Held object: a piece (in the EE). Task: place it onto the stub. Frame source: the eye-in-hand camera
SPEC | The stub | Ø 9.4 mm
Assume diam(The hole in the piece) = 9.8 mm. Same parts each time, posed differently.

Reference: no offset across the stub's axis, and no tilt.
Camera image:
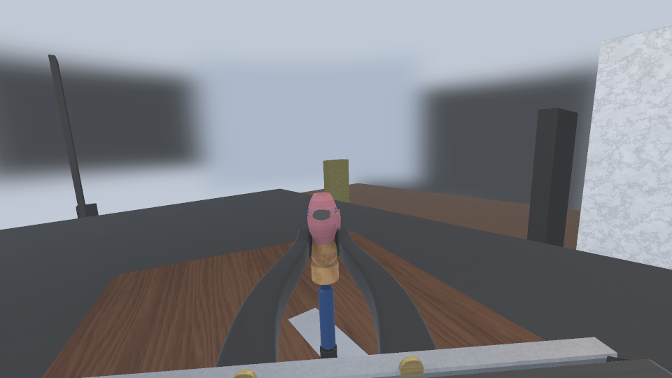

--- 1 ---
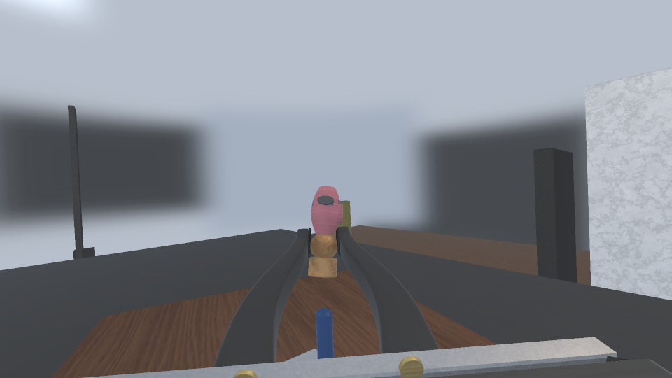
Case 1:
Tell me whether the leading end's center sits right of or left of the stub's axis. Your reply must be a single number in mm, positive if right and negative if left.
0.0
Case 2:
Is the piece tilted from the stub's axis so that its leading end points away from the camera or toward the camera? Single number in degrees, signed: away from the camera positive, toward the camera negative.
-14
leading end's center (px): [322, 276]
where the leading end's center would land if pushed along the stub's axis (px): [323, 310]

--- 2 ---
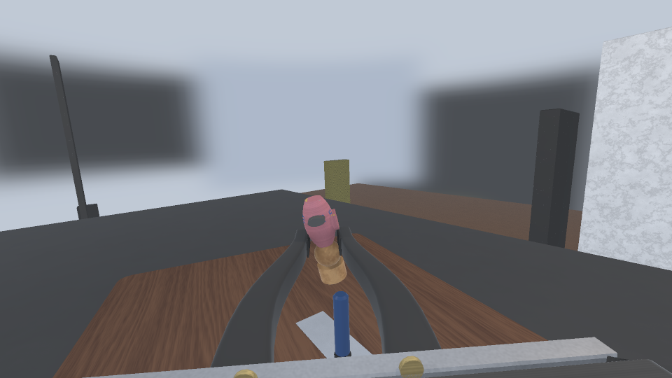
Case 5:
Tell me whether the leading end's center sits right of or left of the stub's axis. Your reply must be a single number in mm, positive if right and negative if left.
-3.6
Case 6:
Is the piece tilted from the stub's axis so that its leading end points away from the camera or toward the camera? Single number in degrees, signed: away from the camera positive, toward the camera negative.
7
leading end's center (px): [334, 276]
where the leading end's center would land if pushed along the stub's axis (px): [334, 289]

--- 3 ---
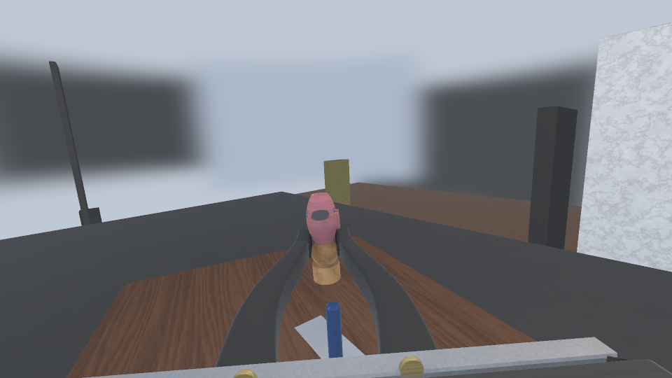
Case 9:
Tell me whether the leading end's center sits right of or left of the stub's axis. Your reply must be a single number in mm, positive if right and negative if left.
-2.5
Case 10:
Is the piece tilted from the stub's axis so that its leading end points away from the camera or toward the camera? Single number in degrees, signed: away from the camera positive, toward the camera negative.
0
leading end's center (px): [327, 278]
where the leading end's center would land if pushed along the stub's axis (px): [329, 309]

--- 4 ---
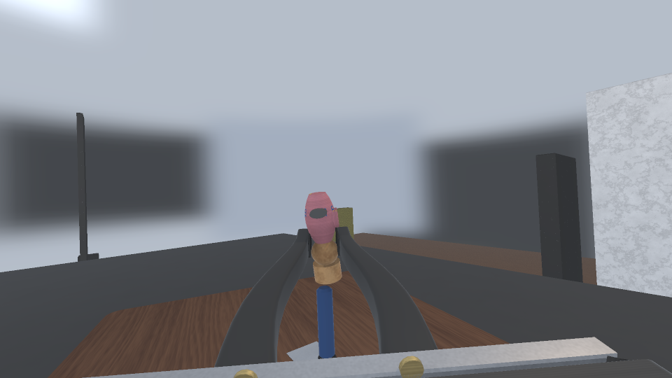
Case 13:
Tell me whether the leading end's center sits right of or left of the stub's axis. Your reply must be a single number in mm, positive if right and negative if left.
2.8
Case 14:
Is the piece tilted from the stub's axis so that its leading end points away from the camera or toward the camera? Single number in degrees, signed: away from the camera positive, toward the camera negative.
8
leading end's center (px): [328, 278]
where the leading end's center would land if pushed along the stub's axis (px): [328, 285]

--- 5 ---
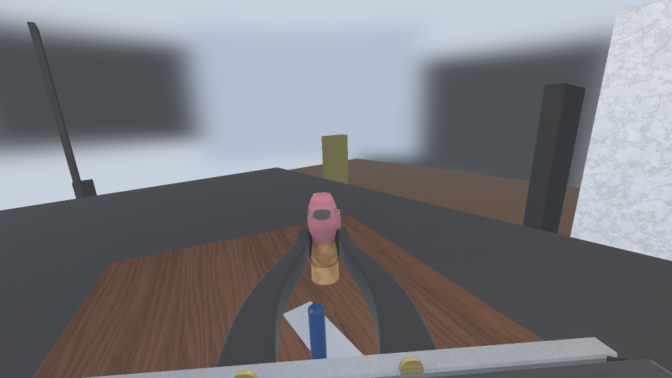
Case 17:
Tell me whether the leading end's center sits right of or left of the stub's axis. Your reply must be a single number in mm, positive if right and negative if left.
6.3
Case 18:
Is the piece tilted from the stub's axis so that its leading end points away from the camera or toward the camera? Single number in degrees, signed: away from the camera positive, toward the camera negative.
-5
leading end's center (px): [325, 278]
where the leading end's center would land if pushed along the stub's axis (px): [326, 291]

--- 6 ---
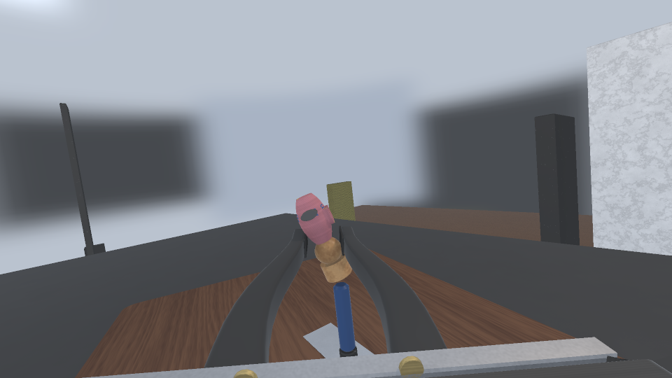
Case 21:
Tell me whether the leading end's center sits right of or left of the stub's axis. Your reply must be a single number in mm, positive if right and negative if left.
0.0
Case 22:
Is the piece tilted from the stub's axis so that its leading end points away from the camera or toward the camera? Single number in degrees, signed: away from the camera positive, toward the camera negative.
2
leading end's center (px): [339, 274]
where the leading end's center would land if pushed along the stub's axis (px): [340, 282]

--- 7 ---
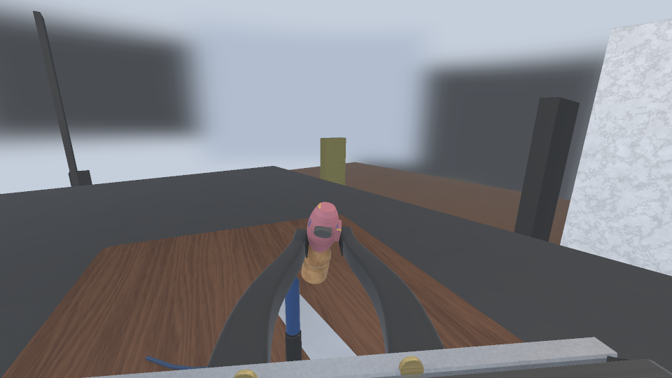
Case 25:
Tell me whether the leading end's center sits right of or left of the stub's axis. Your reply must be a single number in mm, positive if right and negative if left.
14.1
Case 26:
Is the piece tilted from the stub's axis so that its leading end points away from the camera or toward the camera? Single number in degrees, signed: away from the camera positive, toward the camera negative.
17
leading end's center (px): [314, 274]
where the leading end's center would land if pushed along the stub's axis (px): [314, 278]
